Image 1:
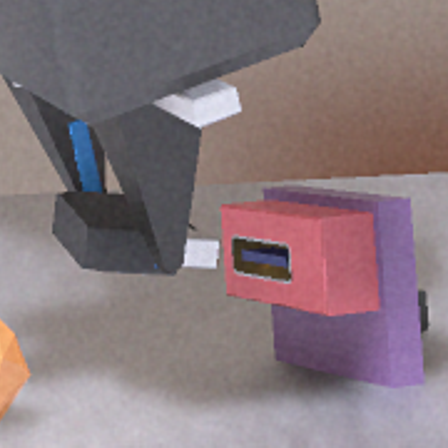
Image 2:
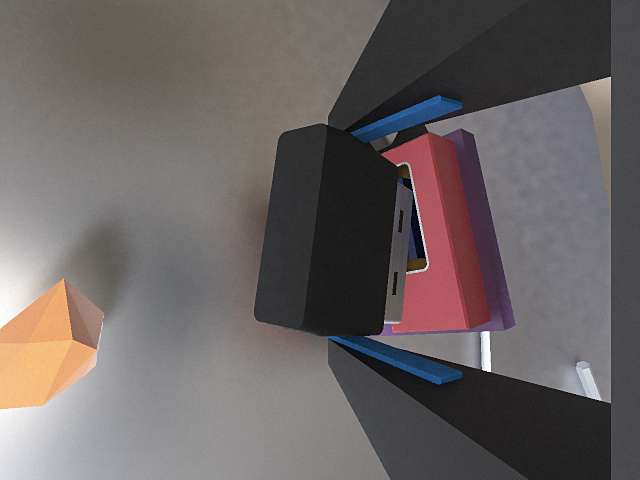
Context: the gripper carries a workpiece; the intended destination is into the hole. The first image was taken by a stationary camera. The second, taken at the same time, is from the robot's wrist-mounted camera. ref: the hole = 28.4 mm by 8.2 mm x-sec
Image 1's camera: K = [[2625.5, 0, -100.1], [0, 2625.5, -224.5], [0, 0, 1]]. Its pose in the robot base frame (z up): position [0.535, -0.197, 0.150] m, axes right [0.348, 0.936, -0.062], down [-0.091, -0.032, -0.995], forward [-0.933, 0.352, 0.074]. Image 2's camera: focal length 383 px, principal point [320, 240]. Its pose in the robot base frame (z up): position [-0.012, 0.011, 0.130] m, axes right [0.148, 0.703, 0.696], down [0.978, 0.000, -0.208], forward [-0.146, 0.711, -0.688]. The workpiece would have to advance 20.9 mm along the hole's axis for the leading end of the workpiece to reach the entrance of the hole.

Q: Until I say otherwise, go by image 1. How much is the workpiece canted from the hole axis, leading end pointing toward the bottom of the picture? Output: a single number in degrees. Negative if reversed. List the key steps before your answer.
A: Leading end at [200, 236]
30 mm back along its center line: [76, 230]
If it were straight, that would be at [83, 249]
The difference has a component of 19.9 px toward the top of the picture
At about 4.44 px/mm, that's 19.9 / 4.44 = 4.5 mm
Its tail end leans asin(4.5 / 30) = 9° that way, so its leading end points toward the bottom of the picture
Answer: 9
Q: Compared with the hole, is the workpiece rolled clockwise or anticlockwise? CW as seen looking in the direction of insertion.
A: Clockwise
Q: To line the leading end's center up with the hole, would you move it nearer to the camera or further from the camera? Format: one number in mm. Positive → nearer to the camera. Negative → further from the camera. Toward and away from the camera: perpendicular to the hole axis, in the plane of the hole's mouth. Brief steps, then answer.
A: Image 1: leading end at [200, 236], hole at [261, 259]
Image 2: leading end at [391, 254], hole at [404, 218]
Let g be the gap along the axis, d the offset away from image 1's camera, and s the offset downward in image 1
s ≈ -6.6 mm
In image 1 it looks 13.1 mm out along the axis: 0.89 g + 0.46 d = 13.1
In image 2 it looks 7.9 mm across the axis (down is positive): -0.91 d + 0.42 s = 7.9
Solving: g = 20.8 mm, d = -11.7 mm
Answer: -11.7
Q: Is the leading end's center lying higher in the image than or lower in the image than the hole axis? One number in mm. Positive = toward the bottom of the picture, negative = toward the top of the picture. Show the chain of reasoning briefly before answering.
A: Leading end at [200, 236], hole at [261, 259]
Gap along the axis ≈ 20.9 mm
Pushed straight in, it lands at [280, 228]
Its miss has a component of 28.4 px toward the top of the picture
Scale that way ≈ 4.31 px/mm
Offset = 28.4 / 4.31 = 6.6 mm
Answer: -6.6
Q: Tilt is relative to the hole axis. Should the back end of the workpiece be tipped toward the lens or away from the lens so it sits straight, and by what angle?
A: Toward the lens, 8°
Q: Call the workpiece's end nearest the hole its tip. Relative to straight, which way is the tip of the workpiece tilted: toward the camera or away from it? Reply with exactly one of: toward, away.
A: toward
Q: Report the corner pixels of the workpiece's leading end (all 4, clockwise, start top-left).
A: [185, 204], [220, 237], [216, 270], [182, 235]
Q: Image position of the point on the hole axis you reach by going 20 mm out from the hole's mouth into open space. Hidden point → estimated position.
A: [185, 267]
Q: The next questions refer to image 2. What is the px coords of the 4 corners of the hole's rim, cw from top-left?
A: [382, 172], [407, 162], [427, 268], [400, 272]
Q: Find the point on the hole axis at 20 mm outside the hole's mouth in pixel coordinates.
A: [356, 214]
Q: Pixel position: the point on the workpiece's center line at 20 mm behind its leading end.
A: [335, 237]
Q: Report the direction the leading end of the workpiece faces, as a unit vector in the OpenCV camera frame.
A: [0.62, 0.18, 0.76]
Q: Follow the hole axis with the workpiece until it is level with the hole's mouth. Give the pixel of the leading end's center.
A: [439, 252]
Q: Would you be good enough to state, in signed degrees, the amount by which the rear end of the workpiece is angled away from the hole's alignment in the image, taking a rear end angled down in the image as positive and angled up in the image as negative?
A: -11°
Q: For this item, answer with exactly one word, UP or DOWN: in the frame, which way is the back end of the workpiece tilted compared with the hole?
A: UP
